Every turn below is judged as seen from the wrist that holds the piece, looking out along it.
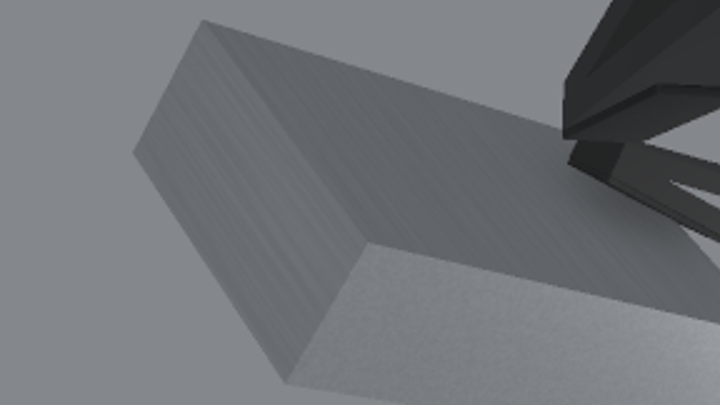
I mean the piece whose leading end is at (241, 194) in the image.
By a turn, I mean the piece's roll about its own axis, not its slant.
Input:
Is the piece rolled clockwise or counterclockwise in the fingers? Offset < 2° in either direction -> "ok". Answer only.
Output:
counterclockwise
